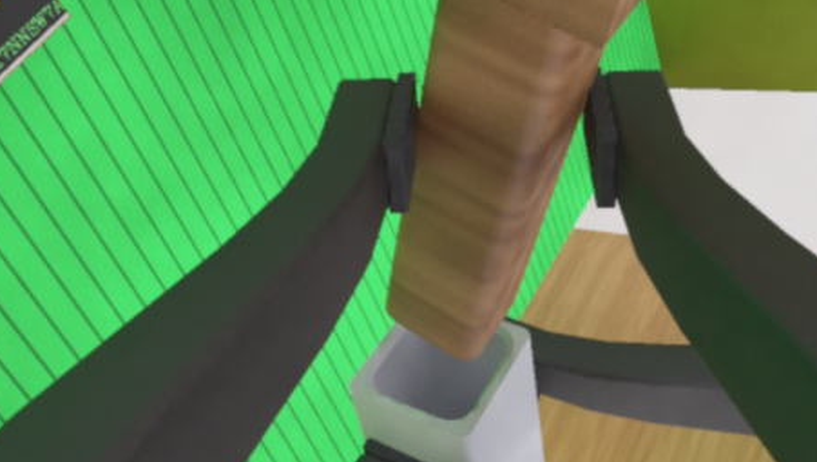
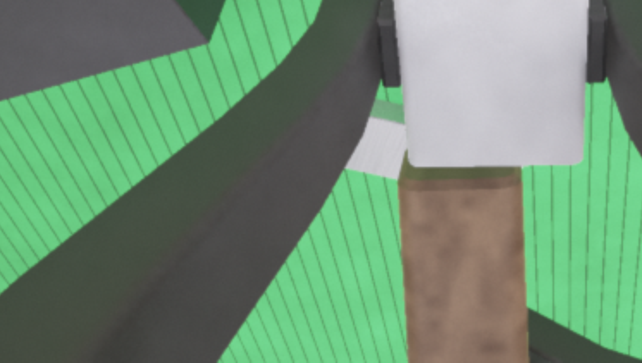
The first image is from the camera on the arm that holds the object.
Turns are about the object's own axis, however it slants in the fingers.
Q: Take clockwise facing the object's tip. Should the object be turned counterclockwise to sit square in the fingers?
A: no

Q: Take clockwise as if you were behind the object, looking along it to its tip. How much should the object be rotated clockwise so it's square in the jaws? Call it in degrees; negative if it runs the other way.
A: -29
